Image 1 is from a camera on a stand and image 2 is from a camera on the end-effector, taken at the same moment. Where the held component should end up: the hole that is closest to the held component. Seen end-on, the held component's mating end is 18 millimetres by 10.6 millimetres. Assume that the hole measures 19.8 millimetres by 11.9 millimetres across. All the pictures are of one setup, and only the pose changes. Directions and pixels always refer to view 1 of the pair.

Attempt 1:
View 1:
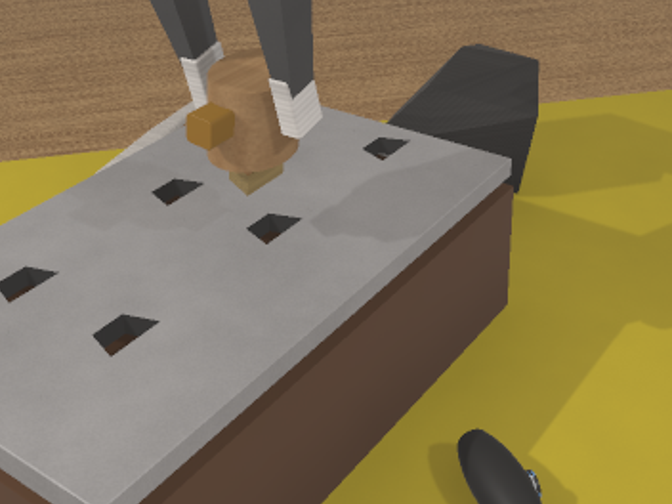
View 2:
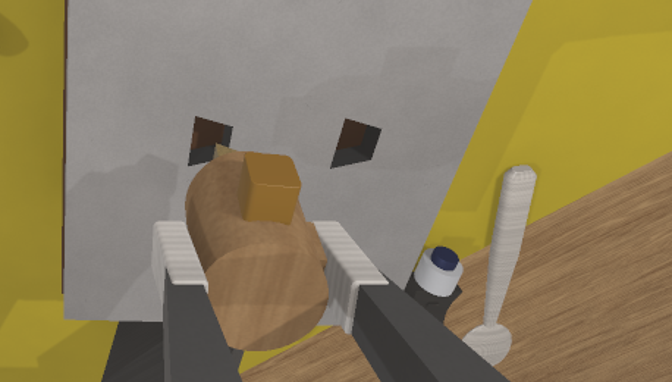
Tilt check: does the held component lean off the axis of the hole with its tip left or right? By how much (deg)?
5° left

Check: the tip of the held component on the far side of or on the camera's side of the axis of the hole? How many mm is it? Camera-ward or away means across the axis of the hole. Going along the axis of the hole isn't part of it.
6.8 mm to the camera's side

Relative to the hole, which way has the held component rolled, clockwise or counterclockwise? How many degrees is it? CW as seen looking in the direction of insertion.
0°

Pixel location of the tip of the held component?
(252,179)

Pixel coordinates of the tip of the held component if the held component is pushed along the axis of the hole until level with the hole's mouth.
(256,237)

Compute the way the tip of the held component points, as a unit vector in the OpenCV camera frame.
[-0.03, 0.88, 0.47]

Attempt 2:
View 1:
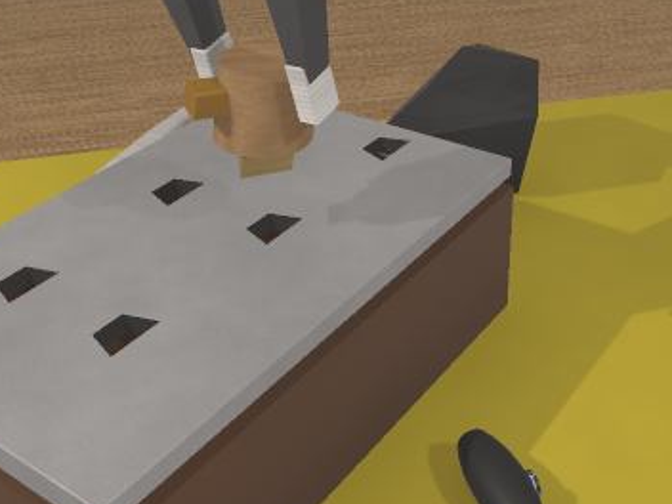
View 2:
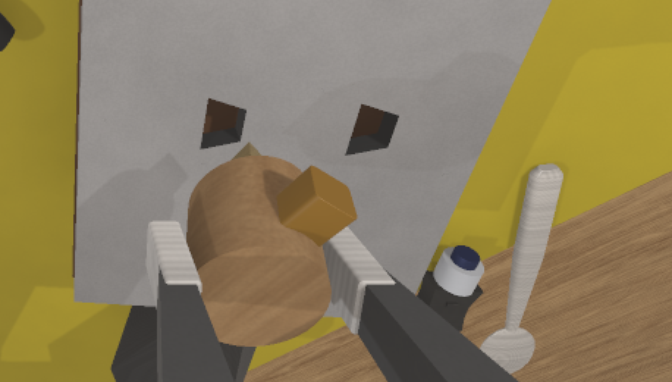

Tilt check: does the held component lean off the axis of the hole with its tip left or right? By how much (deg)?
8° left

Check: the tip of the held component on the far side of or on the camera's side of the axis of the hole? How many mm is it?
2.8 mm to the camera's side

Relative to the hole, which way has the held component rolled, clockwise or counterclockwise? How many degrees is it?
28° clockwise

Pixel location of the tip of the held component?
(259,165)

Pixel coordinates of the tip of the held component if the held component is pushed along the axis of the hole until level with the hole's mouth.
(264,231)

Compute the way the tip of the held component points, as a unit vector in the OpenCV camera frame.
[-0.10, 0.85, 0.51]

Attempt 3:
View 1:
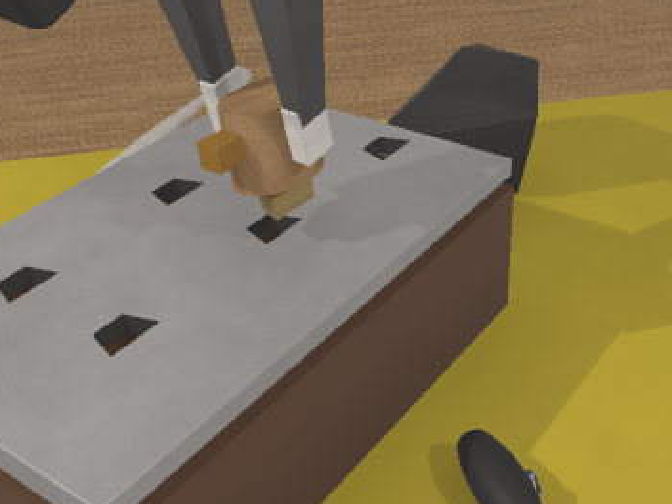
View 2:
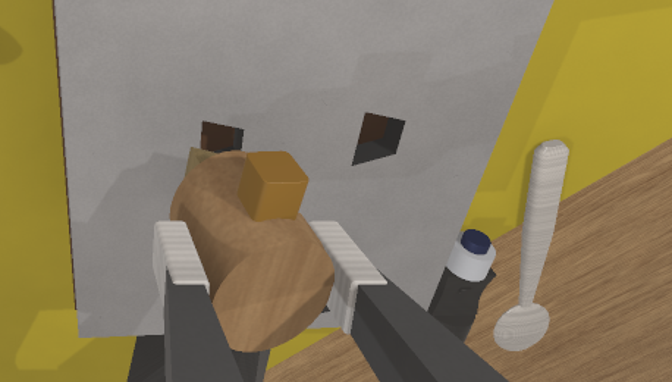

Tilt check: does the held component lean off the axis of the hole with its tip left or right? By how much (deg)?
7° right

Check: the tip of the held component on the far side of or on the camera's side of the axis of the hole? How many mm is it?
6.5 mm to the camera's side

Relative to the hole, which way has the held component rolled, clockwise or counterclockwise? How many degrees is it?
7° clockwise

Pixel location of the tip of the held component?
(284,205)

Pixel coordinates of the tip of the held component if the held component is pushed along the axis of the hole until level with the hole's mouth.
(286,235)

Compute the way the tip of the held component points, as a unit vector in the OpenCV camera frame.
[0.16, 0.92, 0.36]

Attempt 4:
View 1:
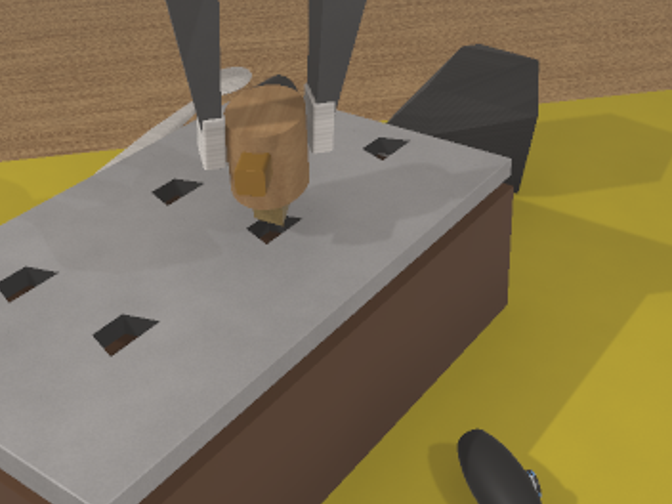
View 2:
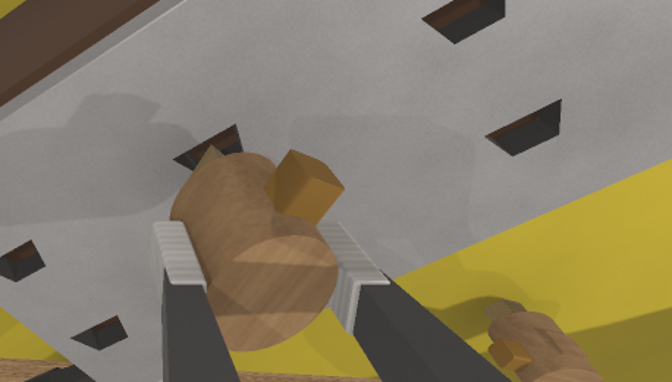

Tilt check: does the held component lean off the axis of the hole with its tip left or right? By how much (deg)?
1° right

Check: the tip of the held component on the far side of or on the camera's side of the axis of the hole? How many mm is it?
3.9 mm to the far side

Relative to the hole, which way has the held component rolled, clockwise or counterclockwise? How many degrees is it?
27° counterclockwise

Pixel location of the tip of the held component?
(272,209)

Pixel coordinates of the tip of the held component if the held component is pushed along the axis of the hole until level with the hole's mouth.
(273,219)

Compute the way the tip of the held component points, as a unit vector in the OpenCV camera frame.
[0.07, 0.87, 0.50]

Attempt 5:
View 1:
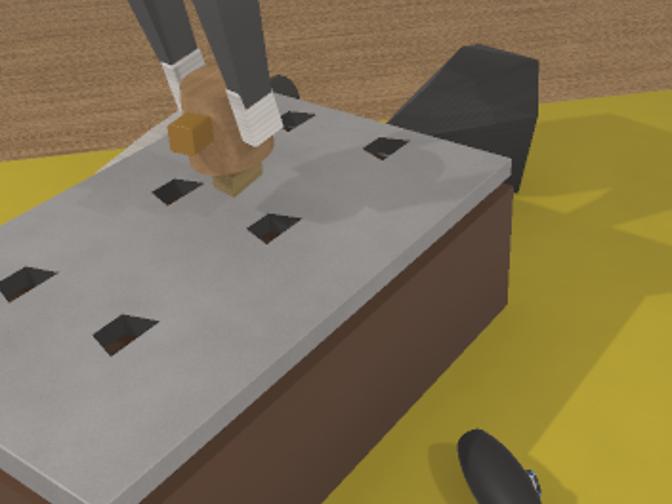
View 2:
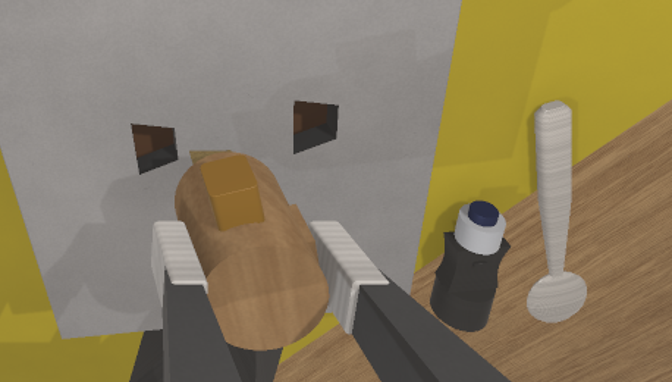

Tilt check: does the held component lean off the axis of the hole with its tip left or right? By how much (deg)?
2° right

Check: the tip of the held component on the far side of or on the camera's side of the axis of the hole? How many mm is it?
9.0 mm to the far side

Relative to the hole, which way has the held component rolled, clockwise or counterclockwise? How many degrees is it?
7° counterclockwise

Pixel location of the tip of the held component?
(235,183)

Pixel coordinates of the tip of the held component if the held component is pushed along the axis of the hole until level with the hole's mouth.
(238,214)

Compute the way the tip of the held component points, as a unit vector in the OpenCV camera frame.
[0.08, 0.91, 0.41]
